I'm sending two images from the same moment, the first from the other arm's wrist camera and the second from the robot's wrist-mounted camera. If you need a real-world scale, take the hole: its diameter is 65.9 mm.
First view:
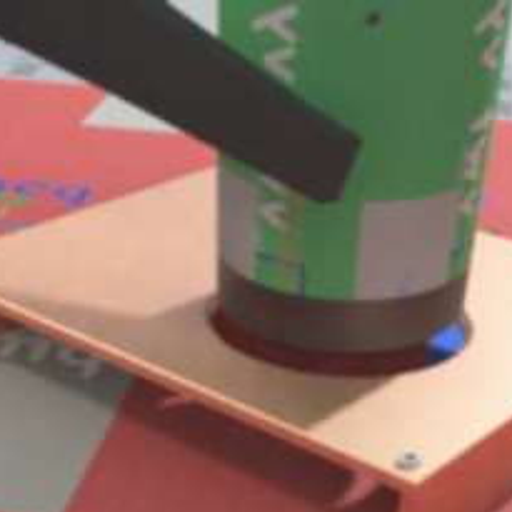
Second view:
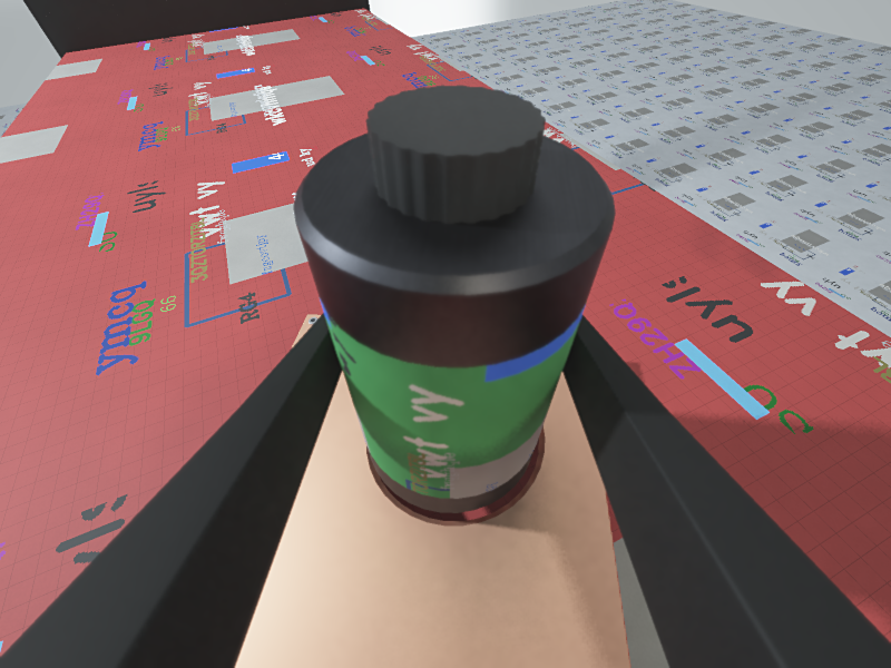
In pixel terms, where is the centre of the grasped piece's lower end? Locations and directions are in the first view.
(339, 300)
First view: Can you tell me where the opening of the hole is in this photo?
(337, 316)
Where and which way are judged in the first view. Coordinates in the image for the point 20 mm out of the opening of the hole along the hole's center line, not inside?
(346, 239)
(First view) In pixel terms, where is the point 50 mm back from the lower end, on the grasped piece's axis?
(355, 96)
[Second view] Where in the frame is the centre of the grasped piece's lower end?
(451, 429)
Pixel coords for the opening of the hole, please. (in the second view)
(454, 431)
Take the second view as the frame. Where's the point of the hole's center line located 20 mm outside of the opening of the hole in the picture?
(452, 404)
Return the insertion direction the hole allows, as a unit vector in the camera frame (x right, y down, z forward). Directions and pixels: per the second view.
[0.05, 0.67, 0.74]
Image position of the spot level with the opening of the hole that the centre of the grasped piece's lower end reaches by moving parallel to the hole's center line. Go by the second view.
(451, 433)
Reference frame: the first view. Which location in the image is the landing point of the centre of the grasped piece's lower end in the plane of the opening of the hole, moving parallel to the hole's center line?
(337, 313)
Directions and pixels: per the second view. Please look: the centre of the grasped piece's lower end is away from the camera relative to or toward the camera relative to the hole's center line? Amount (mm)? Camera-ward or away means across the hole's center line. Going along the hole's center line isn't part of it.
Toward, 0.7 mm
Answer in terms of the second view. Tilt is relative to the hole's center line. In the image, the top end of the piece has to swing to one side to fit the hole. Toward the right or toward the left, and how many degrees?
Toward the left, 3°
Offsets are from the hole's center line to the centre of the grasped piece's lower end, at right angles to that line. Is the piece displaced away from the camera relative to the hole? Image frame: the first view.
Yes
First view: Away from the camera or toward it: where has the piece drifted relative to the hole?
Away from it
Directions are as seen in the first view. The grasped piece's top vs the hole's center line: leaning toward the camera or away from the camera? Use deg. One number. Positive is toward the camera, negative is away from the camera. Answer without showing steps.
+3
